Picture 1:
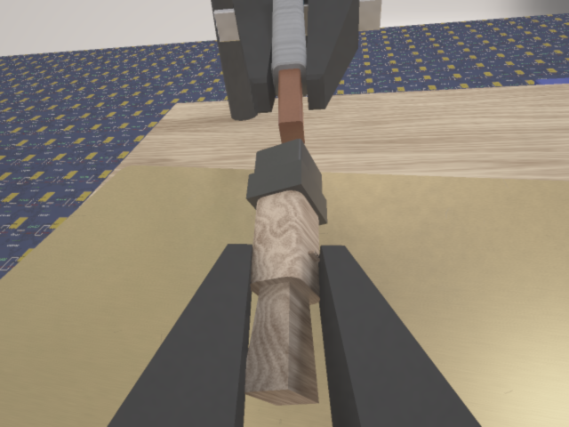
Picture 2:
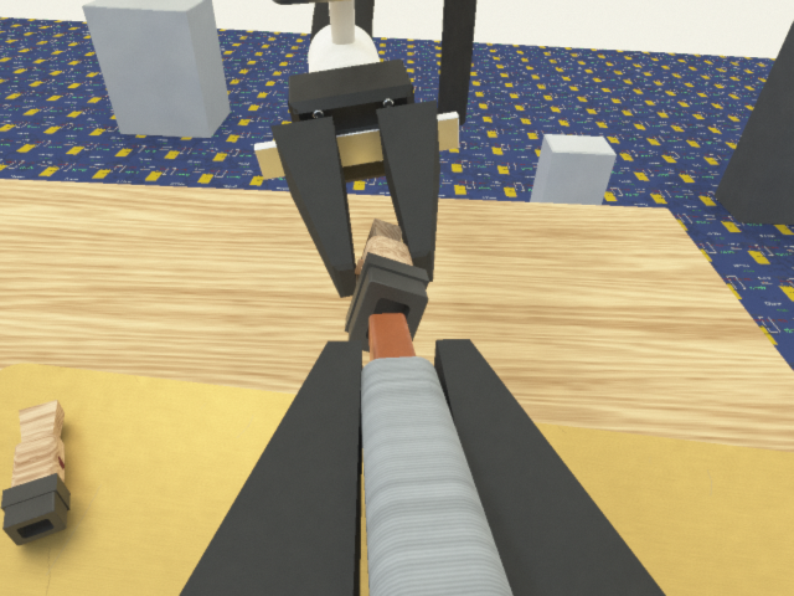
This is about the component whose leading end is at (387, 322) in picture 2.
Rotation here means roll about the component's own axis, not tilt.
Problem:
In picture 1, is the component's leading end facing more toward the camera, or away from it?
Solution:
away

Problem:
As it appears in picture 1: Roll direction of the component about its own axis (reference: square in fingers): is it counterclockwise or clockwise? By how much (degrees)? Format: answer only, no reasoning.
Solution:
counterclockwise, 28°

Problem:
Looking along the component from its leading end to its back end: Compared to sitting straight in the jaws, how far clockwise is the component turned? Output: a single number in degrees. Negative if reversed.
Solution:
28

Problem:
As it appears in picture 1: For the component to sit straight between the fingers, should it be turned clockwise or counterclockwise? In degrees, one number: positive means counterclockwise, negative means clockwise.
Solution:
-28
